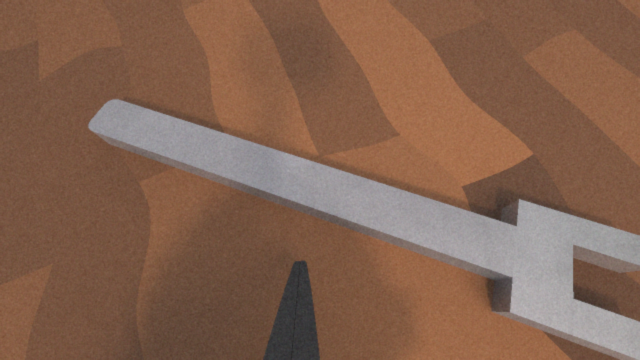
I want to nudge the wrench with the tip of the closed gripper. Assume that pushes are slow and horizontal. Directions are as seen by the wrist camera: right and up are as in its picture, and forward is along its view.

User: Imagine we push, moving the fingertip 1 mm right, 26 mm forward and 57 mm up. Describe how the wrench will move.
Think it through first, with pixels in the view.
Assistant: The push goes from (300, 263) to (306, 136).
In the view, it goes mostly up.
The center of mass is at (352, 202).
The push's line passes left of the center of mass.
Pushing up, left of the center of mass, turns it clockwise.
Answer: It slides, and turns clockwise by about 15° (seen from above).
